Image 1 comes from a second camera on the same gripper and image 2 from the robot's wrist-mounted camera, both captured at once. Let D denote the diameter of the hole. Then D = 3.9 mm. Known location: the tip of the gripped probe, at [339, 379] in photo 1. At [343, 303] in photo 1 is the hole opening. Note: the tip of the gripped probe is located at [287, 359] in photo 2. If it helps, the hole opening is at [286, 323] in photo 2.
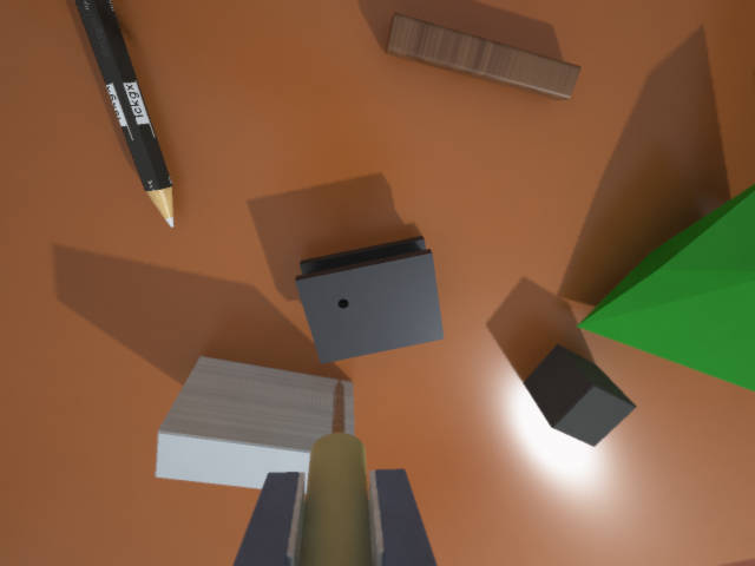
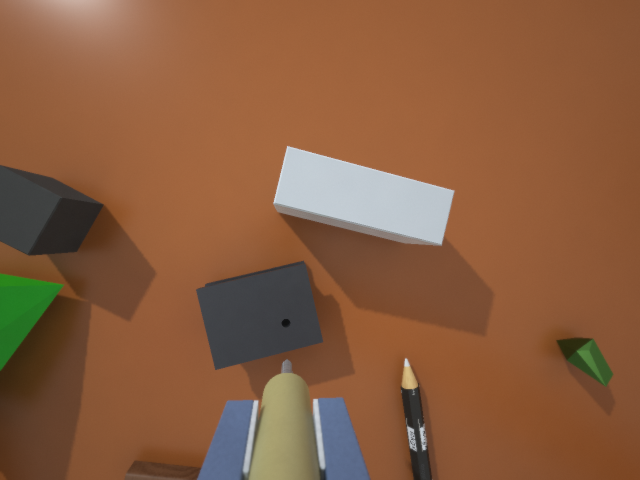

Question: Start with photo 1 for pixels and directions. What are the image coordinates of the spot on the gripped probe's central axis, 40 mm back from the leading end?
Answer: [336, 534]
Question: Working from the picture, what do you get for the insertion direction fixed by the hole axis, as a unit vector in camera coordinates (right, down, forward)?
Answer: [-0.08, -0.42, 0.90]
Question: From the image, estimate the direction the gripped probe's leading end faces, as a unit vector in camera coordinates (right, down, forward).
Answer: [-0.08, -0.42, 0.90]
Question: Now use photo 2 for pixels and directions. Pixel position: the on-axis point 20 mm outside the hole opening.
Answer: [285, 337]
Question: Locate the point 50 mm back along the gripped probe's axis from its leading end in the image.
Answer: [284, 474]
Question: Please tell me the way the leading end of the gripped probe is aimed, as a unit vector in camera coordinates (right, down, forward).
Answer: [-0.10, -0.01, 1.00]
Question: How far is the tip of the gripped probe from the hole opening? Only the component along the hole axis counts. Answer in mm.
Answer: 43 mm
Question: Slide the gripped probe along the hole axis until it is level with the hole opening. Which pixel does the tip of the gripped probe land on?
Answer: [287, 323]
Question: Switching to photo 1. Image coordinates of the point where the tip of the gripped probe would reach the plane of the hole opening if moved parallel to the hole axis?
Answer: [341, 303]
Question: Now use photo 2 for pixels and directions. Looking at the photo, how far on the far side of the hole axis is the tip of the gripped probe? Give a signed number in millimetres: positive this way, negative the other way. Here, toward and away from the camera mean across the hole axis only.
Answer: 0
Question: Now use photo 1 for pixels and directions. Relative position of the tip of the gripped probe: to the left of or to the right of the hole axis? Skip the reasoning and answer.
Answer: Left
